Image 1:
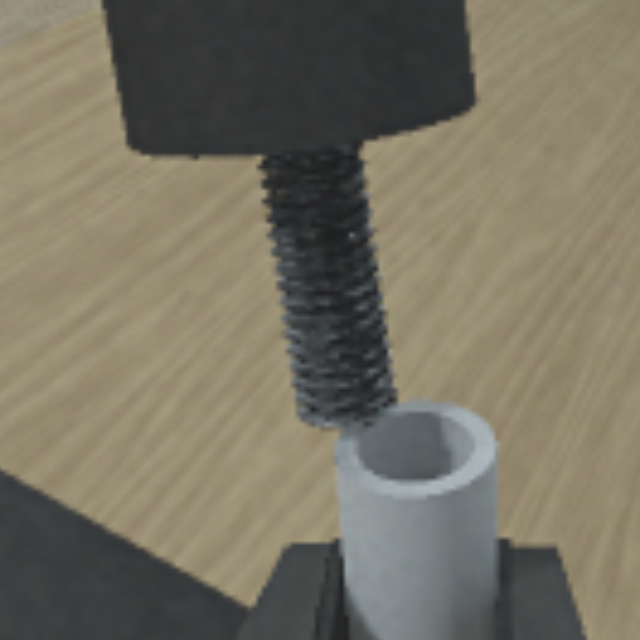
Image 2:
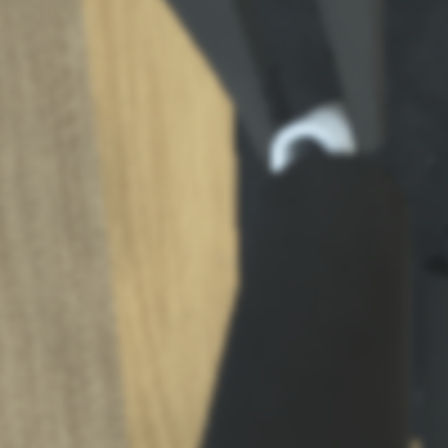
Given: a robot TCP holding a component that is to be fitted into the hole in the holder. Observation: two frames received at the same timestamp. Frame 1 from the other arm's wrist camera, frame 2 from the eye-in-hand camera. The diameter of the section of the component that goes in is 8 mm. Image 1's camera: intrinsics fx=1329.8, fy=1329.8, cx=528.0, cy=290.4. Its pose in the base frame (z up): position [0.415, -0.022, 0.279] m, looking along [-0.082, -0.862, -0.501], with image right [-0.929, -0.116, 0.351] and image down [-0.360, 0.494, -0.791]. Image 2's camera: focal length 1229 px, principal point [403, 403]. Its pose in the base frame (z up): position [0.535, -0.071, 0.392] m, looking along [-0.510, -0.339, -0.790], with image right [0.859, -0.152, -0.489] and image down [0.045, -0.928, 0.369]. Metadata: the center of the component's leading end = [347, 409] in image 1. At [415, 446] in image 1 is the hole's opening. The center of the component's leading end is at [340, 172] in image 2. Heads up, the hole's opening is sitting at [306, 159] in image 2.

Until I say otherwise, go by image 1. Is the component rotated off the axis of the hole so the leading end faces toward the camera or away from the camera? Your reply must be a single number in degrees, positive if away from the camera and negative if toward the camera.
-13

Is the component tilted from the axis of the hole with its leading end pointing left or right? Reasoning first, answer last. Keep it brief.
Leading end at [347, 409]
20 mm back along its center line: [310, 154]
If it were straight, that would be at [330, 172]
The difference has a component of 21.4 px left
At about 14.26 px/mm, that's 21.4 / 14.26 = 1.5 mm
Its back end leans asin(1.5 / 20) = 4° that way, so its leading end points right
Answer: Right

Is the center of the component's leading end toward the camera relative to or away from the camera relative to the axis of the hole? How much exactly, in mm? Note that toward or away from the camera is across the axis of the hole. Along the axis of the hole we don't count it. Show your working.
Image 1: leading end at [347, 409], hole at [415, 446]
Image 2: leading end at [340, 172], hole at [306, 159]
Let g be the gap along the axis, d the offset away from image 1's camera, and s the offset to the right in image 1
s ≈ -5.0 mm
In image 1 it looks 3.1 mm out along the axis: 0.81 g + 0.59 d + 0.02 s = 3.1
In image 2 it looks 5.1 mm across the axis (down is positive): 0.97 d - 0.25 s = 5.1
Solving: g = 1.1 mm, d = 4.0 mm
Answer: Away, 4.0 mm

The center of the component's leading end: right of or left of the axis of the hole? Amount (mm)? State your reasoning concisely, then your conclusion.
Leading end at [347, 409], hole at [415, 446]
Gap along the axis ≈ 1.0 mm
Pushed straight in, it lands at [348, 420]
Its miss has a component of 65.4 px left
Scale that way ≈ 13.22 px/mm
Offset = 65.4 / 13.22 = 4.9 mm
Answer: Left, 4.9 mm
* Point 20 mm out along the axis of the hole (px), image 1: [405, 206]
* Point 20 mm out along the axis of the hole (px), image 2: [276, 183]
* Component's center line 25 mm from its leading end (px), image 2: [332, 231]
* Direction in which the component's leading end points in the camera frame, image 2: [0.00, -0.53, 0.85]
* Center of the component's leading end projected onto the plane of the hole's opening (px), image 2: [341, 170]

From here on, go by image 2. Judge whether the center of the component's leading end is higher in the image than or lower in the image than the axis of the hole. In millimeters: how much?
Lower, 1.7 mm

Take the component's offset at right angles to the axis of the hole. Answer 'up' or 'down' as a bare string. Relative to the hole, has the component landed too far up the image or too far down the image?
down

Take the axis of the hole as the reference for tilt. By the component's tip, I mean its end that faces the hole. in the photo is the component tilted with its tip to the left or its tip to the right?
left
